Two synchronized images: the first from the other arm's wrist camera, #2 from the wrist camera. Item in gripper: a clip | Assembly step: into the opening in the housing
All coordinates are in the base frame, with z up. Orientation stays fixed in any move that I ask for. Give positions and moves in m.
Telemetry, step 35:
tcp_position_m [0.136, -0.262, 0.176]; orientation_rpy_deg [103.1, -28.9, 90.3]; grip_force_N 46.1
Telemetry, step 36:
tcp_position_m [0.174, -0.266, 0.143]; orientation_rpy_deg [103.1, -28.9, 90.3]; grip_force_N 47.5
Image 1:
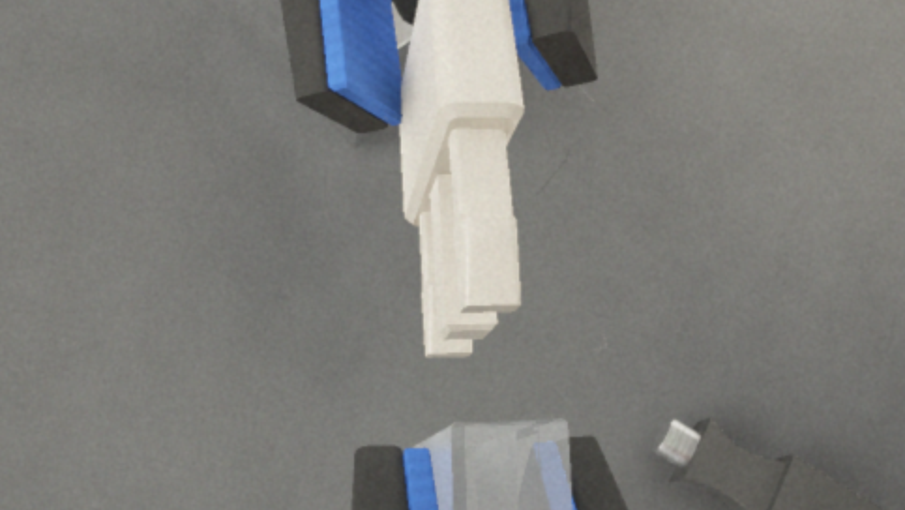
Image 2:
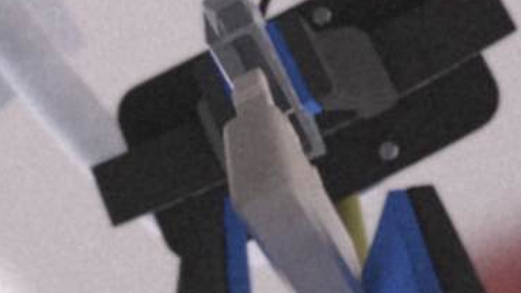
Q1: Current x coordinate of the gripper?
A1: 0.174
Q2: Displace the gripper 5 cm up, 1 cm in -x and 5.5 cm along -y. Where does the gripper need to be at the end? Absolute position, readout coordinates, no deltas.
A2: [0.164, -0.321, 0.193]
